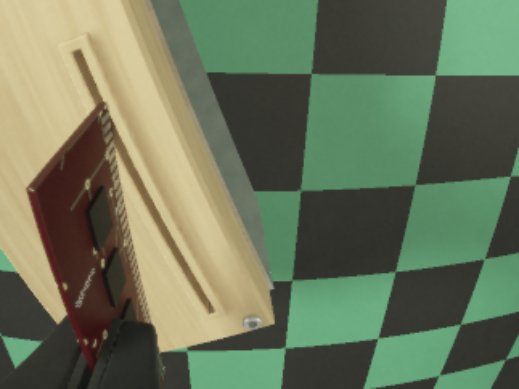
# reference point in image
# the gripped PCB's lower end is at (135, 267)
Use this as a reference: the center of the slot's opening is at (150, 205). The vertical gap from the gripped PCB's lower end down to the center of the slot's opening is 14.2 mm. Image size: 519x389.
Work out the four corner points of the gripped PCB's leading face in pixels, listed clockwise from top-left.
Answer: (101, 110), (109, 110), (165, 368), (159, 368)
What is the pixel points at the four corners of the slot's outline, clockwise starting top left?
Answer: (74, 58), (82, 55), (214, 310), (207, 312)
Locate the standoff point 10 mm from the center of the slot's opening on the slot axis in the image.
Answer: (145, 230)
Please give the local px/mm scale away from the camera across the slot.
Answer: 3.4
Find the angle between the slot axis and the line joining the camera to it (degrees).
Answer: 35 deg
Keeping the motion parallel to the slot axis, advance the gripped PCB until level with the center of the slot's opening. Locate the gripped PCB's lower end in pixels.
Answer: (141, 229)
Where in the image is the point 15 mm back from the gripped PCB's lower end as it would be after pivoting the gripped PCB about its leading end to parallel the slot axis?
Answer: (128, 315)
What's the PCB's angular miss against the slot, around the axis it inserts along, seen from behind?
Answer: 17 degrees clockwise
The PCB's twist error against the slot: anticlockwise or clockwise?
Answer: The twist error is clockwise.
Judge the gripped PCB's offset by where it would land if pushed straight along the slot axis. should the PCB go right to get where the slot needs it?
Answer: yes
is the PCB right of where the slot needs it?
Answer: no
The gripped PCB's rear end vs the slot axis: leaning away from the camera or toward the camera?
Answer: Away
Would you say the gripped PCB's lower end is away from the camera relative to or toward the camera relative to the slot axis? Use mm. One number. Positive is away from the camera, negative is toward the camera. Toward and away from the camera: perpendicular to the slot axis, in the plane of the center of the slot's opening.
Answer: 7.7
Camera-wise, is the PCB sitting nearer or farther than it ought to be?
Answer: farther
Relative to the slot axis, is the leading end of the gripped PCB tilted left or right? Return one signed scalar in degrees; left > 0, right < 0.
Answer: -9
